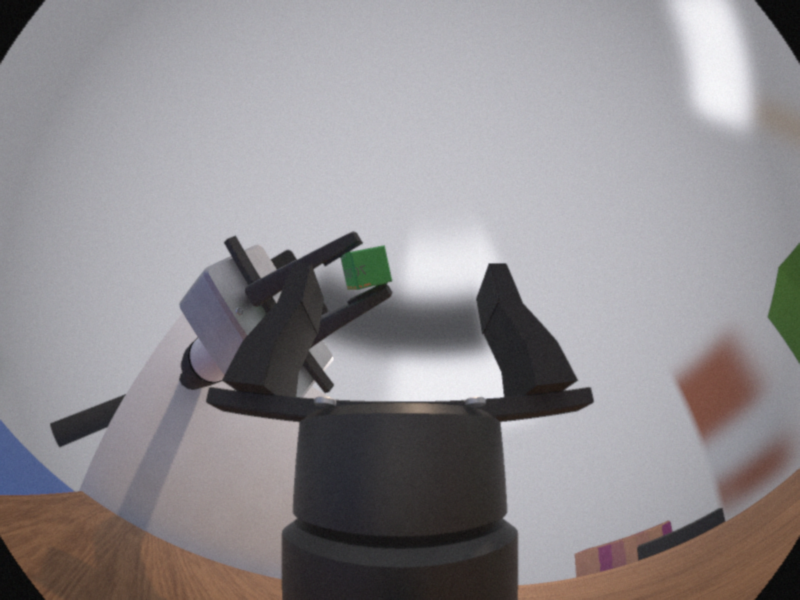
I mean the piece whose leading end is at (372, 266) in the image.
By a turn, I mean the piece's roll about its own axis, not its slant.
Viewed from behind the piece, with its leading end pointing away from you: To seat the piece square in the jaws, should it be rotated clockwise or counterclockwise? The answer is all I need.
clockwise
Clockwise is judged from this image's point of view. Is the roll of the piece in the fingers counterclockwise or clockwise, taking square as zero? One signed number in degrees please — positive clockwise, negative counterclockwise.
19.6
